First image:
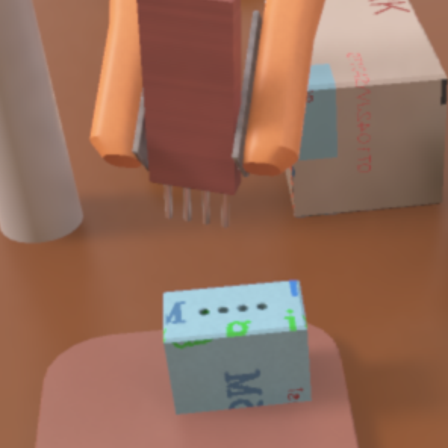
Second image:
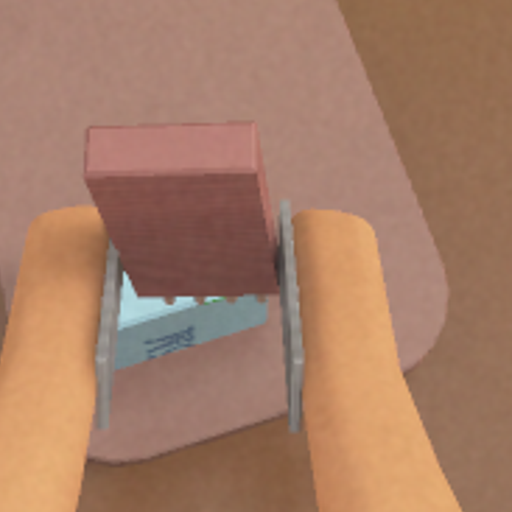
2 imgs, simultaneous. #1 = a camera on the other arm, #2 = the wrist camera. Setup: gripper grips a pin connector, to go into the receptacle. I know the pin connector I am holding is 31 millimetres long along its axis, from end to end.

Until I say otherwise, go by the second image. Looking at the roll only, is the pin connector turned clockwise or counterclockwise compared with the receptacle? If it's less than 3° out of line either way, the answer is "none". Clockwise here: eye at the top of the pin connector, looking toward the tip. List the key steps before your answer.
Across its tip, its midline runs from [164, 299] to [267, 297]
Matched to the receptacle, that would run from [166, 315] to [264, 281]
So it's rolled about 18° clockwise
=> Clockwise
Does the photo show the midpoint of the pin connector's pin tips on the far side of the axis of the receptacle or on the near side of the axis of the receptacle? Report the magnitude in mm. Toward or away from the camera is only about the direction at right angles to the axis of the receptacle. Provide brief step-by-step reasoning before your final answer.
The second image: tip at [215, 298], receptacle at [152, 255]
The first image: tip at [197, 220], receptacle at [233, 308]
Let g be the gap along the axis, d the offset away from the second image's camera, and s the offset to the right in the second image
s ≈ 5.1 mm
In the second image it looks -4.2 mm out along the axis: 0.32 g + 0.94 d - 0.06 s = -4.2
In the first image it looks 12.0 mm out along the axis: 0.8 g - 0.58 d + 0.13 s = 12.0
Solving: g = 9.0 mm, d = -7.2 mm
=> Near side, 7.2 mm
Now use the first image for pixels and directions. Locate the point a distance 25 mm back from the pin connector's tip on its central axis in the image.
[190, 39]
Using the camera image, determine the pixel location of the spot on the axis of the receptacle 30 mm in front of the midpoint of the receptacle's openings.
[209, 96]
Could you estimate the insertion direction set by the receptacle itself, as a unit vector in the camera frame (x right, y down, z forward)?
[0.01, 0.74, 0.67]
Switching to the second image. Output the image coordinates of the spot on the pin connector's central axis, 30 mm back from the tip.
[171, 154]
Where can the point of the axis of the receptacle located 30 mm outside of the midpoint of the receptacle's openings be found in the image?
[133, 118]
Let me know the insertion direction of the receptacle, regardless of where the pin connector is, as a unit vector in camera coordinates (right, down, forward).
[0.01, 0.52, 0.86]
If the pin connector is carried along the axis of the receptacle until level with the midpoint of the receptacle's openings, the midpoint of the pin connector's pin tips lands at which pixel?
[216, 328]
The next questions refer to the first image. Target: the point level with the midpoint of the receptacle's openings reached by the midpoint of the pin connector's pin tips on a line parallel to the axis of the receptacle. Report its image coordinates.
[204, 275]
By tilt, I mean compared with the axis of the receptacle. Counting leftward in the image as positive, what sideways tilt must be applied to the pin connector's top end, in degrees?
5°
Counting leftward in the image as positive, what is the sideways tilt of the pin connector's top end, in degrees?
-5°
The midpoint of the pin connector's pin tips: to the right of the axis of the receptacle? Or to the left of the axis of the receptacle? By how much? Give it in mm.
Left, 3.3 mm
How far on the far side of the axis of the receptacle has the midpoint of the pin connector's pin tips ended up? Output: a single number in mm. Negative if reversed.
8.2
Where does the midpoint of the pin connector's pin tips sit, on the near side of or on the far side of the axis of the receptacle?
Far side
